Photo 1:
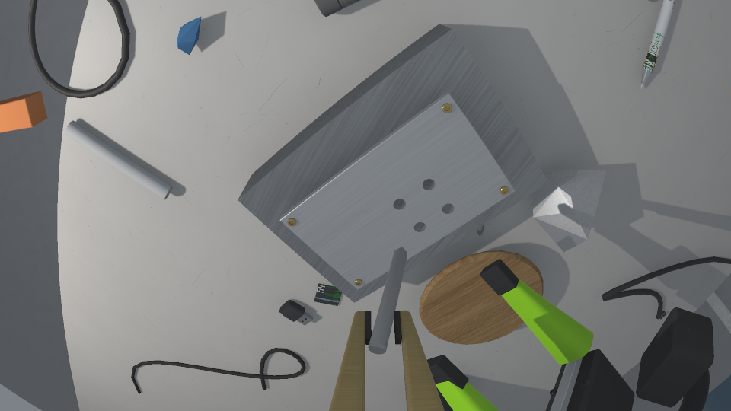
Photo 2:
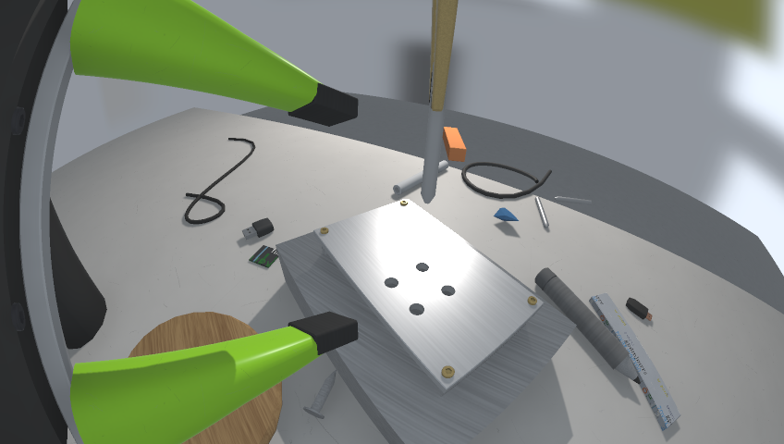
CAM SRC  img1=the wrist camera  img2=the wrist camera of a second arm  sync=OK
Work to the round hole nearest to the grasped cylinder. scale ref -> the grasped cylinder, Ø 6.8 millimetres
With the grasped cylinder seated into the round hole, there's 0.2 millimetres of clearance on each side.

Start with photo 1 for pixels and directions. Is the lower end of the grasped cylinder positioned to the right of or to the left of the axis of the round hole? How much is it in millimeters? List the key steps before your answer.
Tip at (401, 249), round hole at (399, 204)
Gap along the axis ≈ 39.7 mm
Pushed straight in, it lands at (396, 207)
Its miss has a component of 3.6 px to the left
Scale that way ≈ 1.72 px/mm
Offset = 3.6 / 1.72 = 2.1 mm
Answer: 2.1 mm left

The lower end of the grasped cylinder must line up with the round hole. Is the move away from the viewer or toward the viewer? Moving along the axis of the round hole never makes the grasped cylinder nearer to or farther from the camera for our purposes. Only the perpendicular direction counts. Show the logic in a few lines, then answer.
Photo 1: tip at (401, 249), round hole at (399, 204)
Photo 2: tip at (426, 202), round hole at (422, 267)
Let g be the gap along the axis, d the offset away from photo 1's camera, and s the offset to the right in photo 1
s ≈ -2.1 mm
In photo 1 it looks 22.2 mm out along the axis: 0.52 g + 0.85 d + 0.01 s = 22.2
In photo 2 it looks 29.8 mm out along the axis: 0.72 g - 0.19 d - 0.66 s = 29.8
Solving: g = 39.9 mm, d = 1.7 mm
Answer: Toward

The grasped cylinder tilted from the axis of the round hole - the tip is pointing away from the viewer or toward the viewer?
Away

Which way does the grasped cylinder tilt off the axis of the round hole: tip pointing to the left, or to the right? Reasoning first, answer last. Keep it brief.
Tip at (401, 249)
50 mm back along its center line: (383, 322)
If it were straight, that would be at (410, 325)
The difference has a component of 26.2 px to the left
At about 2.53 px/mm, that's 26.2 / 2.53 = 10.4 mm
Its back end leans asin(10.4 / 50) = 12° that way, so its tip points to the right
Answer: Right
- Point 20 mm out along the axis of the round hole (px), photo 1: (402, 223)
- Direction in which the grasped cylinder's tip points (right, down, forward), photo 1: [0.21, -0.50, 0.84]
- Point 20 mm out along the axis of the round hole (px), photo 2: (426, 238)
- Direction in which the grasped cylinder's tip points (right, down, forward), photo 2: [-0.07, 0.92, 0.38]
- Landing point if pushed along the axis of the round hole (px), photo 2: (418, 264)

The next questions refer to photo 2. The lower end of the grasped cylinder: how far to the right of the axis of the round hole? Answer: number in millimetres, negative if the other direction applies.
-2.3

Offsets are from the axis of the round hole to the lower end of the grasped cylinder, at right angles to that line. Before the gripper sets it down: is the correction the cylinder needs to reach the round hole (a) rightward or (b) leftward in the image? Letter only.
a
